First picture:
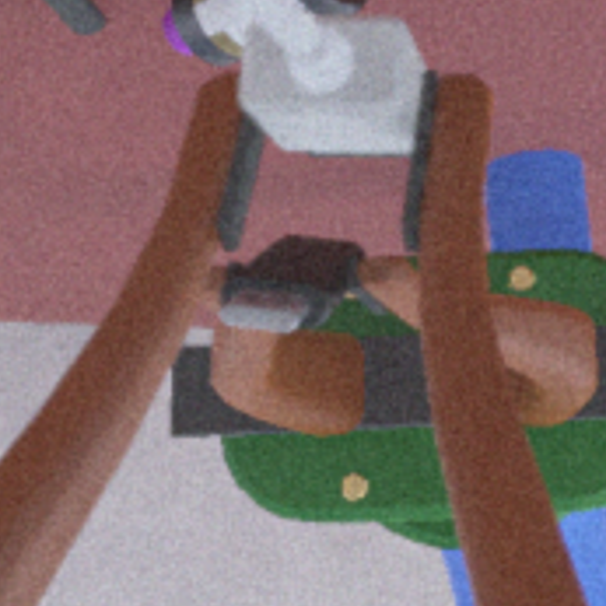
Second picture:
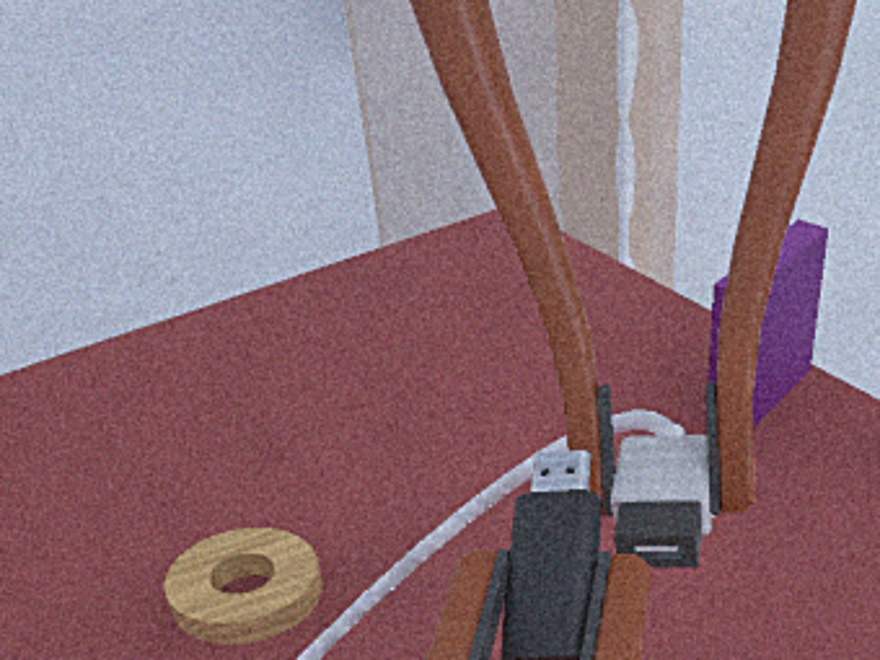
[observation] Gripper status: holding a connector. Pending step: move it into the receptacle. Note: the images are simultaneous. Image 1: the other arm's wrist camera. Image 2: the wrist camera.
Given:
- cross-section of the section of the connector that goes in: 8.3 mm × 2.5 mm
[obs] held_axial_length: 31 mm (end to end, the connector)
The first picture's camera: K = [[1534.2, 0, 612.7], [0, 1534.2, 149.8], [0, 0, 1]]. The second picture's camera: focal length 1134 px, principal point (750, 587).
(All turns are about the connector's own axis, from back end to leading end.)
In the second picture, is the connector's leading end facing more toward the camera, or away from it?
away
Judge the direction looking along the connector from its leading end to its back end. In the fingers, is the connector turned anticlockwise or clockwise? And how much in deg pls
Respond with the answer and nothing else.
clockwise, 9°
